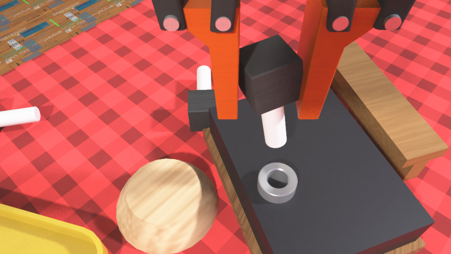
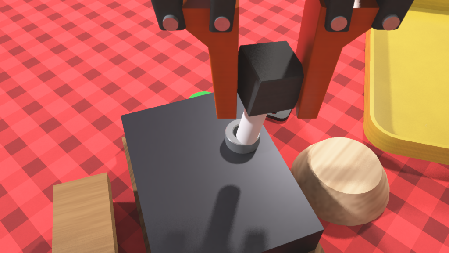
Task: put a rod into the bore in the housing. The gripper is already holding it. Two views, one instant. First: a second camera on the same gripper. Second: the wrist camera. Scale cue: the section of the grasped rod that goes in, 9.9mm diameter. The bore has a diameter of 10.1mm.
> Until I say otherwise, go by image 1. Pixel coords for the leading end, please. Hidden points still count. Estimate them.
[275, 140]

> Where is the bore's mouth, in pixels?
[277, 178]

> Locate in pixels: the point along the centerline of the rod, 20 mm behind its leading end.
[272, 109]

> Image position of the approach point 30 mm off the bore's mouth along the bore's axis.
[285, 139]

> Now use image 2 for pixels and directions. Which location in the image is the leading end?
[246, 136]

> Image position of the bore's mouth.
[242, 131]

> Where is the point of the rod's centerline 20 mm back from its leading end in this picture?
[256, 109]

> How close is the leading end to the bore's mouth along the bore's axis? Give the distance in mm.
11.4 mm

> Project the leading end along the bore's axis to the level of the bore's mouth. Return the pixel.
[245, 151]

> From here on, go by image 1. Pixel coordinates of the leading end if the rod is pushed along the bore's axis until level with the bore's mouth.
[273, 154]

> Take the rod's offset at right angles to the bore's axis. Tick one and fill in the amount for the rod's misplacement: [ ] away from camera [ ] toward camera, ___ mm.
Away from camera, 12.9 mm

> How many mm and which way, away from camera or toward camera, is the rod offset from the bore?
12.9 mm away from the camera.

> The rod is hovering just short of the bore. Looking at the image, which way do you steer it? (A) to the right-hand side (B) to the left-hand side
A

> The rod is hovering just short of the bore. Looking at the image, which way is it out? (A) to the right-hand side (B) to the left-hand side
B

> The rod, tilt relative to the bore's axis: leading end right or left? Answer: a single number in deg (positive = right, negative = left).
+11

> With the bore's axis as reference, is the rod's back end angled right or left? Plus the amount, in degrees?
11° left

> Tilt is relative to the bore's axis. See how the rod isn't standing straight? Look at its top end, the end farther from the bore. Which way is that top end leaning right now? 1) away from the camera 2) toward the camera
1

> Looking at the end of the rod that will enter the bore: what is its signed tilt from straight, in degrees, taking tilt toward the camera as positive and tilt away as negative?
2°
